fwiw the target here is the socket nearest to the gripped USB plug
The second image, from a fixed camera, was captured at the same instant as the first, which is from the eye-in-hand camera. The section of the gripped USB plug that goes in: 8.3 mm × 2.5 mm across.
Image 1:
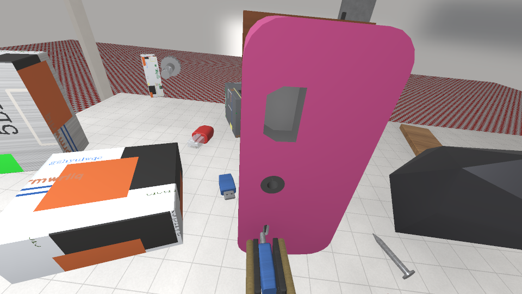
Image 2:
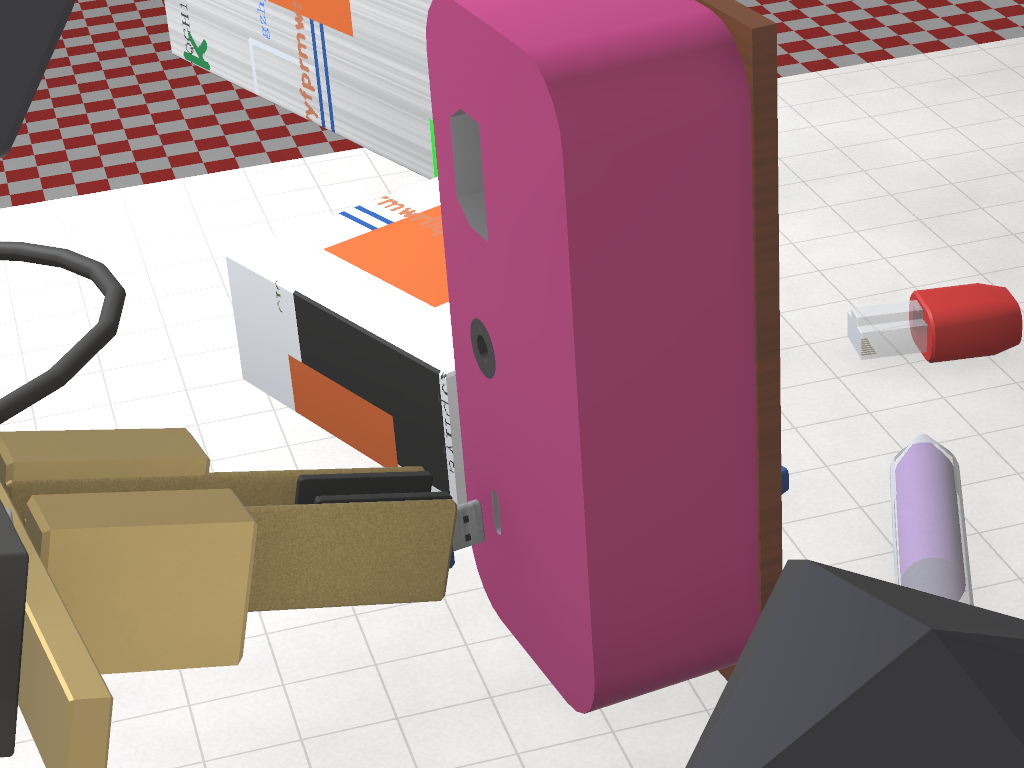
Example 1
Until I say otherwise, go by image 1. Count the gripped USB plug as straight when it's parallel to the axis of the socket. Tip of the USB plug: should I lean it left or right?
Right.
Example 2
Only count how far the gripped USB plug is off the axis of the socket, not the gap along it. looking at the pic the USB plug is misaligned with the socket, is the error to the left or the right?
to the left
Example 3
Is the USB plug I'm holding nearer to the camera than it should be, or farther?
It's farther than it should be.
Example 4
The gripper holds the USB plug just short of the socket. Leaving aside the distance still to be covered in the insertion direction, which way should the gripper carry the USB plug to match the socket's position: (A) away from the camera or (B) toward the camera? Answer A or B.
B
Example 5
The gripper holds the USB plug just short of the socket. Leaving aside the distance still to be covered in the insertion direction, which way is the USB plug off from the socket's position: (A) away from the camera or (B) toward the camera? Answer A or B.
A
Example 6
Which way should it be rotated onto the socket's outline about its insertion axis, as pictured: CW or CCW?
CW
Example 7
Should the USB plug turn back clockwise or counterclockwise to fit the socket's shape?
clockwise
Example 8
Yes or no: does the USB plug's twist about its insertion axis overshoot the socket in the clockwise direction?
No
